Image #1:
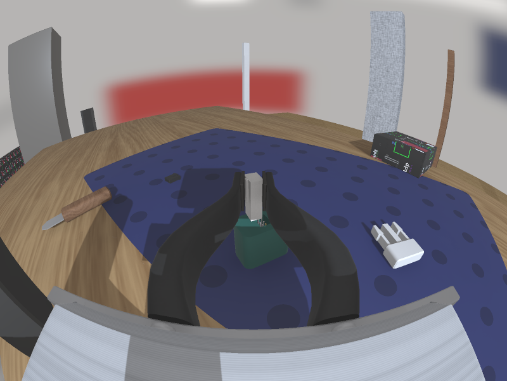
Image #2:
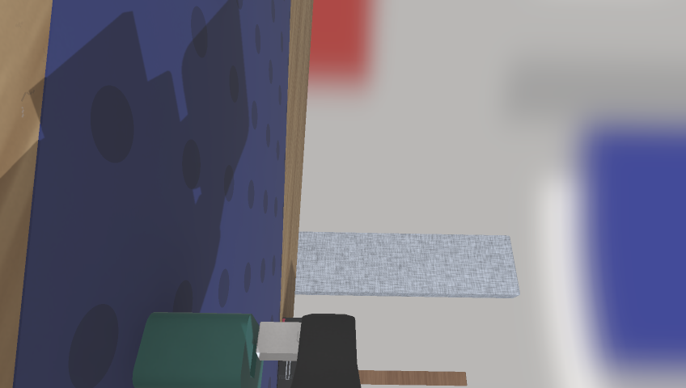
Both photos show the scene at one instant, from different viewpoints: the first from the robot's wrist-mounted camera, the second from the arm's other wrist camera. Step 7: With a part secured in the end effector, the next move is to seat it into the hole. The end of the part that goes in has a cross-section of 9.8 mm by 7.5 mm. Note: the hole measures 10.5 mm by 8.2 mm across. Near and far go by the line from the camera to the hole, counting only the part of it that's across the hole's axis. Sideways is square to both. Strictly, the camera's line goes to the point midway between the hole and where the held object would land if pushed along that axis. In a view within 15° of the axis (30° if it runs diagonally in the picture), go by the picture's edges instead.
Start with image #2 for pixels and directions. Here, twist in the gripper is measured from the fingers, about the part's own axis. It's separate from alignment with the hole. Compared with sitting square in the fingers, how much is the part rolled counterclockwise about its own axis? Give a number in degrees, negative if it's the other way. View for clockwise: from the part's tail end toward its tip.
22
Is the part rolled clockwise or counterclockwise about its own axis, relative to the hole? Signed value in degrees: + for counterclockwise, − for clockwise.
-7
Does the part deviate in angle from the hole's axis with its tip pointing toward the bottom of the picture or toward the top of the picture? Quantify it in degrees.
0°
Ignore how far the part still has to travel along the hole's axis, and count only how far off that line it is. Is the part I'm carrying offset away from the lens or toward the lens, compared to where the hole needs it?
It's offset toward the lens.
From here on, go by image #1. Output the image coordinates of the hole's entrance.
(262,220)
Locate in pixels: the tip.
(253,215)
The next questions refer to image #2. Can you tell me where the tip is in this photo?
(259,340)
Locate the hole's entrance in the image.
(254,359)
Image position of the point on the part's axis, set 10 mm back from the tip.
(290,341)
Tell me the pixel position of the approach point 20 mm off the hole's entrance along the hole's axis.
(316,359)
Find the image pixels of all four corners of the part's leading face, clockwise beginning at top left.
(259,321), (262,330), (258,360), (255,352)
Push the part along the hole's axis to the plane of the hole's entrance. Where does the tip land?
(254,340)
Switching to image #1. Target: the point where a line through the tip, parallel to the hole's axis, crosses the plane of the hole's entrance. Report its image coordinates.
(253,218)
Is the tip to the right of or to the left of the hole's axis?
left
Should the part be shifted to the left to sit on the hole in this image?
No
